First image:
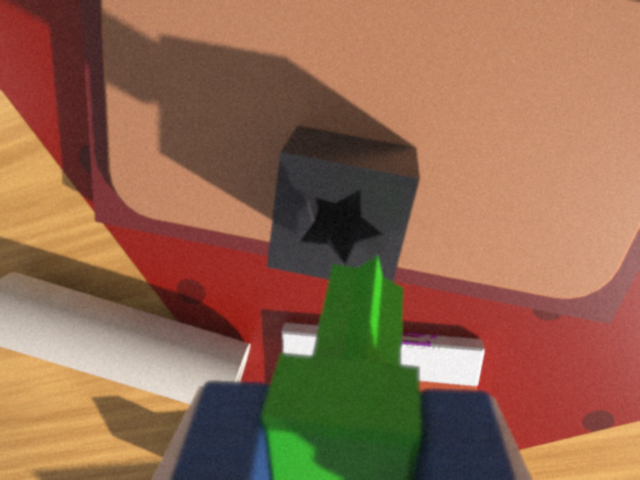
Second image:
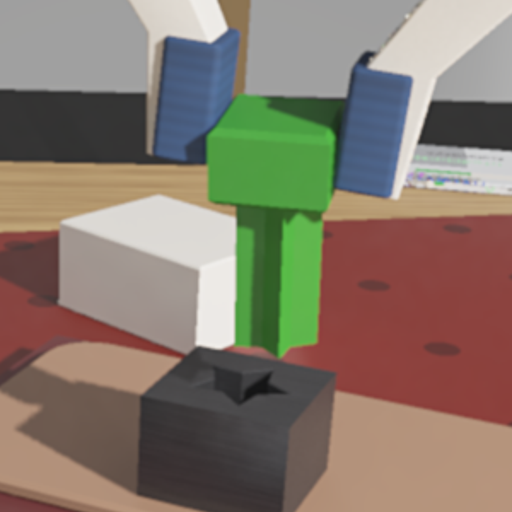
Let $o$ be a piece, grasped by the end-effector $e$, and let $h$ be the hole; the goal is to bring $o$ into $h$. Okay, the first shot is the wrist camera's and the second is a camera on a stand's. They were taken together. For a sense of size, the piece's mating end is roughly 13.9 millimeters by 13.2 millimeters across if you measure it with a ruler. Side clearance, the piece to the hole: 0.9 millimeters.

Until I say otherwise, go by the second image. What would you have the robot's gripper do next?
Tilt the piece's rear end 2 degrees right and 6 degrees farther from the camera, pivoting on its tip. Turn it 9 degrees clockwise, as seen from its rear end. Move the piece 4.9 mm left and 7.0 mm farther from the camera. Then guide it straight in.
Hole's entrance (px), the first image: (338,225)
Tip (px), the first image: (364,284)
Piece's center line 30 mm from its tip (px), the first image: (346,419)
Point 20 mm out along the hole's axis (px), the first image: (326,277)
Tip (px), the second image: (273,338)
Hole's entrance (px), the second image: (241,383)
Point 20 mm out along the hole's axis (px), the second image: (248,276)
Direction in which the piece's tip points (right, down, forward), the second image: [0.01, 0.87, 0.50]
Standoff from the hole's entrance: 11.8 mm
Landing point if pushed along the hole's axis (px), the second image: (268,402)
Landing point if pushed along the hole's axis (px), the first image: (367,254)

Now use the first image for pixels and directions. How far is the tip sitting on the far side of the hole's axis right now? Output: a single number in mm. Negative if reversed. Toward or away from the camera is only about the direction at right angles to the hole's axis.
+5.3

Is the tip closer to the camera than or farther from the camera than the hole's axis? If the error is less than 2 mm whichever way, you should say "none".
Farther
